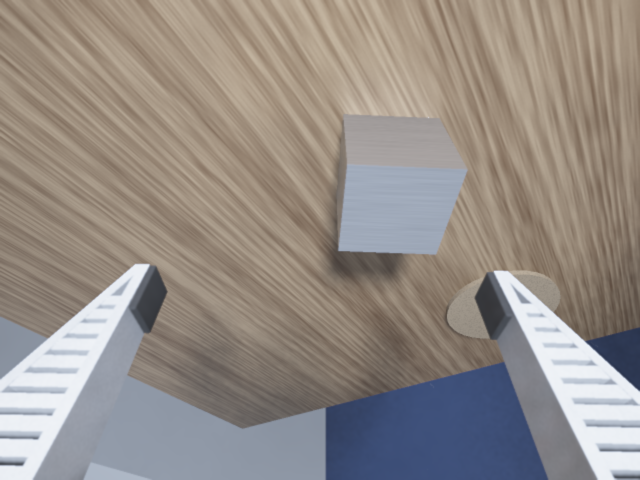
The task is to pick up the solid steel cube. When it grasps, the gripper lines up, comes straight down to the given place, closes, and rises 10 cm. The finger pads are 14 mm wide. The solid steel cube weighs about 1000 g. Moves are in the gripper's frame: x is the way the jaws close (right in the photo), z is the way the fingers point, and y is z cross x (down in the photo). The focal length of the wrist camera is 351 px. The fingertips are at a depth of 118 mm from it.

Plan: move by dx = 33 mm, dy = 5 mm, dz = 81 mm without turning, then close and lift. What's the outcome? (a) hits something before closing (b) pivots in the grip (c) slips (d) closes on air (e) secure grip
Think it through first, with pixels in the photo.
Open fingertips: (282, 166) and (490, 170)
Their height above the table: 23 mm
Way in: clear.
The fingers overlap it by 28 mm from their tips.
Width at the pads: 50 mm
Once gripped, the pads press on it head-on.
Weight: about 1000 g
Center of mass: (389, 183), 8 mm horizontally from the middle of where it's gripped
The pads can hold that.
Answer: e

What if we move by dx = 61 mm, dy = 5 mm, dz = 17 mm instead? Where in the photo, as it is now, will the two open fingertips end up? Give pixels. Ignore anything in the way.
(341, 255) and (623, 261)

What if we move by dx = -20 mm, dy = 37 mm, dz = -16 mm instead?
(125, 375) and (409, 381)

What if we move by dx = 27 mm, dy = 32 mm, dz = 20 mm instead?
(261, 292) and (505, 297)

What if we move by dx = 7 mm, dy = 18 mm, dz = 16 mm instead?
(207, 277) and (470, 282)

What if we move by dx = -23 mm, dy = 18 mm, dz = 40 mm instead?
(153, 237) and (388, 241)

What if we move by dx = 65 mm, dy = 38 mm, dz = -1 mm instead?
(348, 343) and (610, 349)
